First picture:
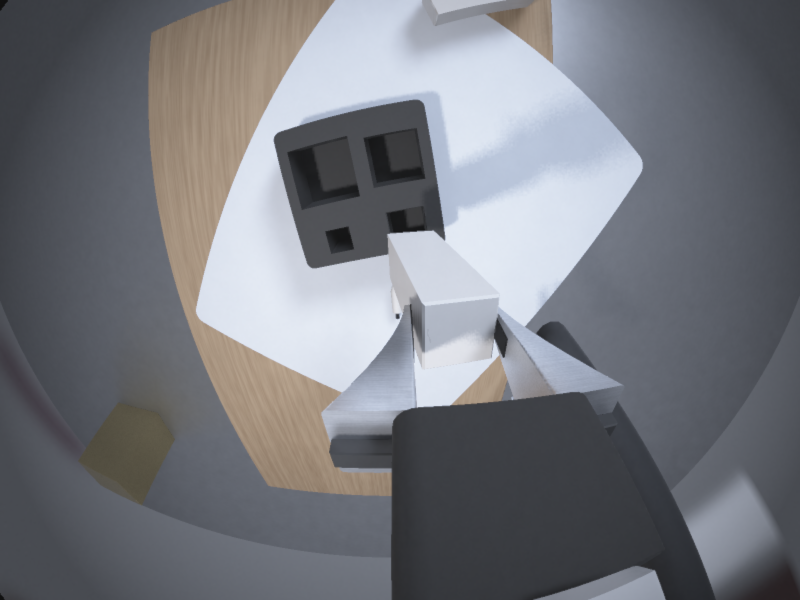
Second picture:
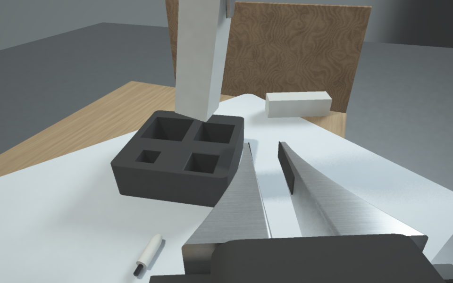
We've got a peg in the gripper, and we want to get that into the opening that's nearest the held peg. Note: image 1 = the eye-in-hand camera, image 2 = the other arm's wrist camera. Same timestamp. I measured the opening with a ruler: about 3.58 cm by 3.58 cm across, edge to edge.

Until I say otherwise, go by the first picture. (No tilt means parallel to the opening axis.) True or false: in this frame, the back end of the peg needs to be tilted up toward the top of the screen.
False
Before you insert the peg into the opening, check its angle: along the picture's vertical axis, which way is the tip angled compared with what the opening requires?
Down
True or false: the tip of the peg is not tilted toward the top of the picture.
True
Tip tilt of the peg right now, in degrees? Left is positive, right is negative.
+9°
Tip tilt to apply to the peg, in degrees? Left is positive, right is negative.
-9°
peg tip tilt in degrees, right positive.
-9
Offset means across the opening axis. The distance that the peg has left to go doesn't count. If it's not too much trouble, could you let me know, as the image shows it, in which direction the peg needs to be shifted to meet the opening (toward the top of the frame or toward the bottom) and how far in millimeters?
Toward the top of the frame, 2.6 mm
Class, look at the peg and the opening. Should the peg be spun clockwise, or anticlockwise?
anticlockwise
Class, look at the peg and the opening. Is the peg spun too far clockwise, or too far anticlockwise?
clockwise
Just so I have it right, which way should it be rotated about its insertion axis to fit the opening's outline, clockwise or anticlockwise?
Anticlockwise
